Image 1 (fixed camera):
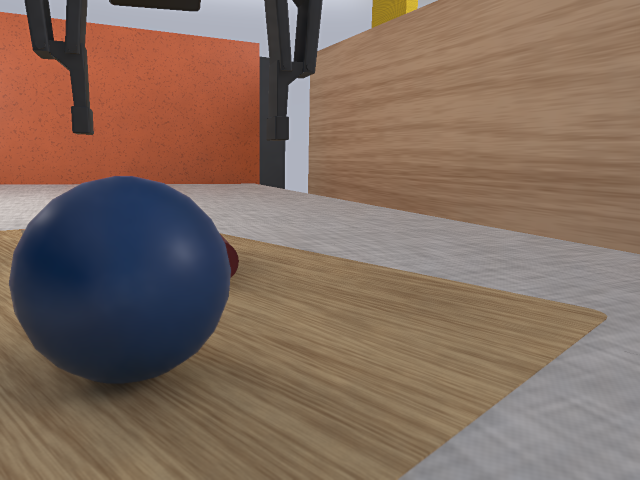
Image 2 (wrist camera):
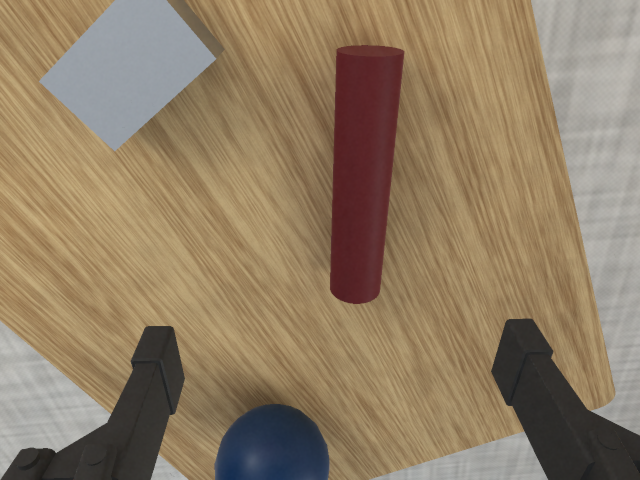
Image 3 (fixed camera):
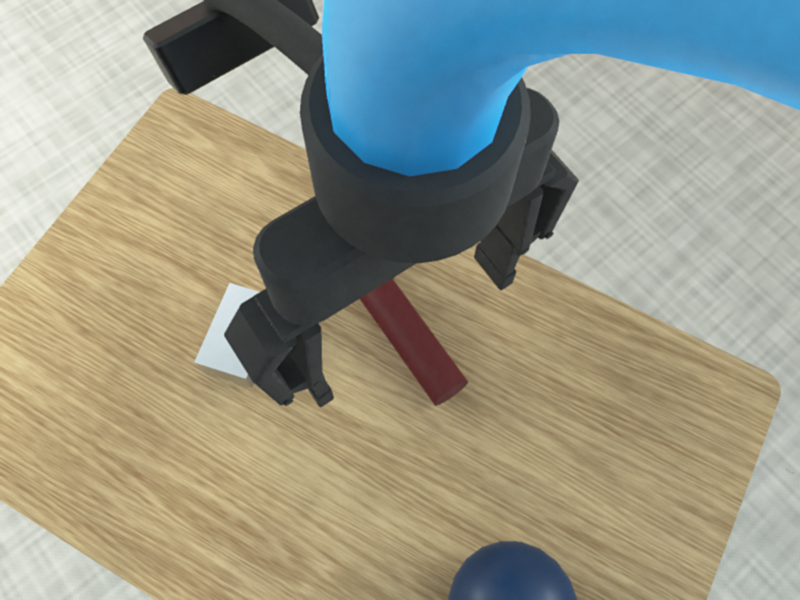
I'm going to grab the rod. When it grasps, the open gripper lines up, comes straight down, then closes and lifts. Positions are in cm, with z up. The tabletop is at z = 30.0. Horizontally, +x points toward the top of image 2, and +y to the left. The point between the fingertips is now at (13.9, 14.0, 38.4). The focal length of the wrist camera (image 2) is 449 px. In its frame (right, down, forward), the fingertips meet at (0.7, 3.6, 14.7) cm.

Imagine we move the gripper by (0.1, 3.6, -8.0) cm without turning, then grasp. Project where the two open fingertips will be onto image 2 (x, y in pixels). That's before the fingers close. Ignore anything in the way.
(141, 227) and (361, 224)

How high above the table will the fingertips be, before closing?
0.4 cm

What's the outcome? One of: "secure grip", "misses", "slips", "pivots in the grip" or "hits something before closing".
hits something before closing

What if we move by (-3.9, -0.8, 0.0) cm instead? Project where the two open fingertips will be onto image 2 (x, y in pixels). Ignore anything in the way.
(218, 428) and (496, 420)

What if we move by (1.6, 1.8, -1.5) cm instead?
(128, 287) and (438, 281)

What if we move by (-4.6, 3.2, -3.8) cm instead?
(143, 365) and (375, 360)

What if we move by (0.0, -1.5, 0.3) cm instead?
(224, 359) and (546, 352)

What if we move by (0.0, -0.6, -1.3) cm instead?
(204, 325) and (499, 319)

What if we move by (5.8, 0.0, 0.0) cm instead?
(143, 191) and (542, 187)

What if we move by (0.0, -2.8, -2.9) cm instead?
(272, 295) and (540, 290)

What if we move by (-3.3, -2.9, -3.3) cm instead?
(278, 351) and (519, 346)
